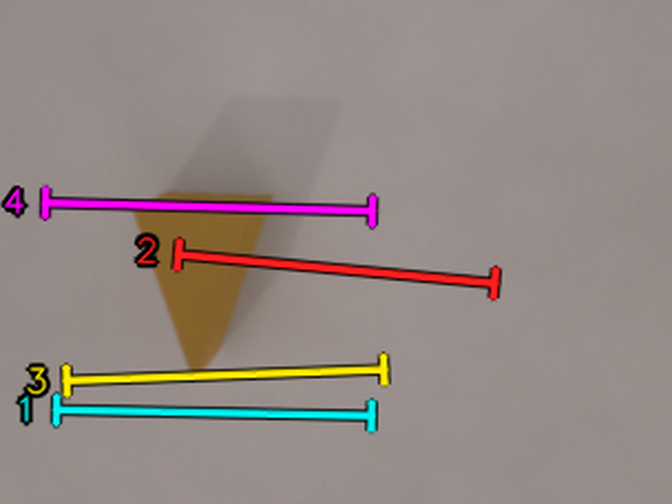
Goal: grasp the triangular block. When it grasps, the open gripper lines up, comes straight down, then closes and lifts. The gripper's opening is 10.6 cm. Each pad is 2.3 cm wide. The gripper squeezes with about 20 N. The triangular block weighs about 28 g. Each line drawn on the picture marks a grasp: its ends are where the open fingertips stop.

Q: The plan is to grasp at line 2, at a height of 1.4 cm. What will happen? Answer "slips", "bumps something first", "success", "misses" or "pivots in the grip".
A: bumps something first
